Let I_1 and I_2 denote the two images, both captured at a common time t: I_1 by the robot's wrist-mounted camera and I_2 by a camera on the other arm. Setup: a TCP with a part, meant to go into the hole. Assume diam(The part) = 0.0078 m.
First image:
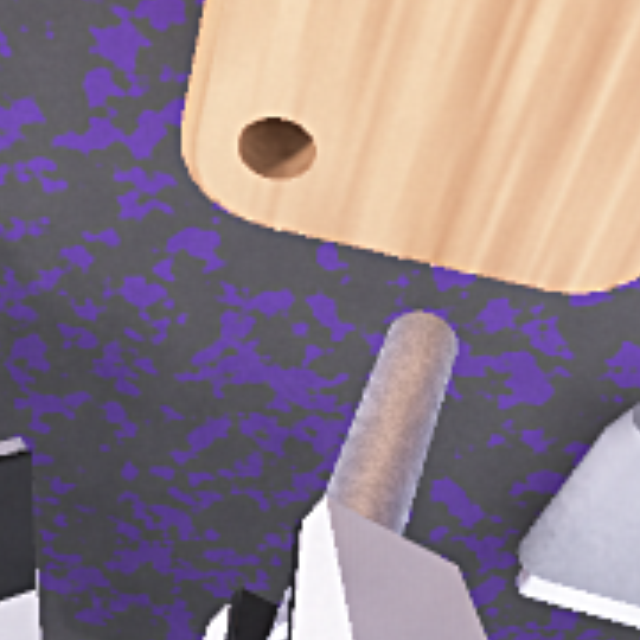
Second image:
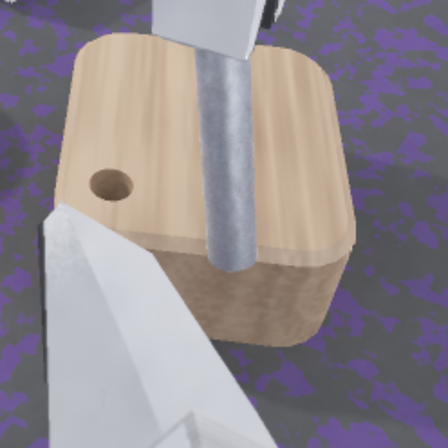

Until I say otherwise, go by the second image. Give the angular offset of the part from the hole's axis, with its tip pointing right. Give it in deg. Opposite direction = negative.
12.4
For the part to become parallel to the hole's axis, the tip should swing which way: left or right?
Left
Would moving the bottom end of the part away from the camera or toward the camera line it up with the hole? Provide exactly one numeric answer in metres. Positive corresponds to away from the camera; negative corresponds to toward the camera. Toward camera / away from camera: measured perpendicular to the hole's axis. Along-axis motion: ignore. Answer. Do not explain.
0.015
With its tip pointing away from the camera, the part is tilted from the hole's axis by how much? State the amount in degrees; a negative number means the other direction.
-10.8
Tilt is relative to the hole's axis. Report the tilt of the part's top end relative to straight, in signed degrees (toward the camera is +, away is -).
-10.8°
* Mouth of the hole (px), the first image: x=276, y=149
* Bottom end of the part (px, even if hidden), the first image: x=423, y=339
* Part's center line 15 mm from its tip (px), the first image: x=397, y=416
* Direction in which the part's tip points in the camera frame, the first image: [0.20, -0.43, 0.88]
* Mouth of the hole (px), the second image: x=111, y=184
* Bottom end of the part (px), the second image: x=232, y=259
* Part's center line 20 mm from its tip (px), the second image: x=227, y=154
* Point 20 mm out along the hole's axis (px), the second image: x=120, y=101
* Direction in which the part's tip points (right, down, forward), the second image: [0.15, 0.87, 0.47]
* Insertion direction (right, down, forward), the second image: [-0.01, 0.74, 0.67]
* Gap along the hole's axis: 0.004 m
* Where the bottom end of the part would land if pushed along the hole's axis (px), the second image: x=228, y=276
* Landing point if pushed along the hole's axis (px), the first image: x=425, y=311
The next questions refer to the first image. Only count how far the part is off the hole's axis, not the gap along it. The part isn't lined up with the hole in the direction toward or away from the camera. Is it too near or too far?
Too far
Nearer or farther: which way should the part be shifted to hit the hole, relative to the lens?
Nearer
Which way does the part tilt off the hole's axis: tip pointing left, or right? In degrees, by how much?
9.3° right
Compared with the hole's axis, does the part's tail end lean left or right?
Left
